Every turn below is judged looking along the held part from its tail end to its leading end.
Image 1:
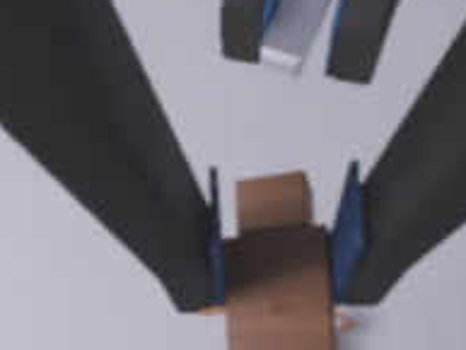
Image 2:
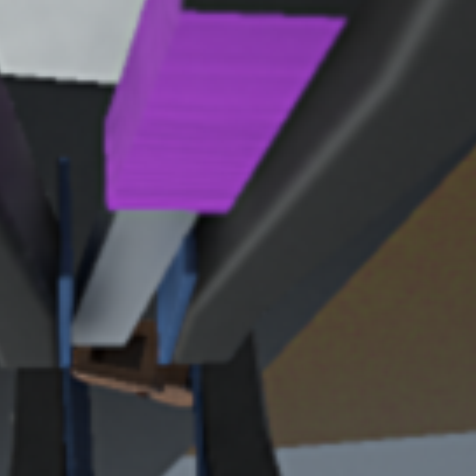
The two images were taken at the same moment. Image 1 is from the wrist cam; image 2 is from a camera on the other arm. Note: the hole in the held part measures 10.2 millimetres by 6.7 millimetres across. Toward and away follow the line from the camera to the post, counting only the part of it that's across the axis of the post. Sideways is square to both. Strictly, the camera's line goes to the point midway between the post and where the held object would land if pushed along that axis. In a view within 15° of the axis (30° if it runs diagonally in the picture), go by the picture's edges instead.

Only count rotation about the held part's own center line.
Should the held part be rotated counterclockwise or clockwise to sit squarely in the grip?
clockwise

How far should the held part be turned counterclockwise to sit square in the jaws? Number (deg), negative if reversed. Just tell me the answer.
-14
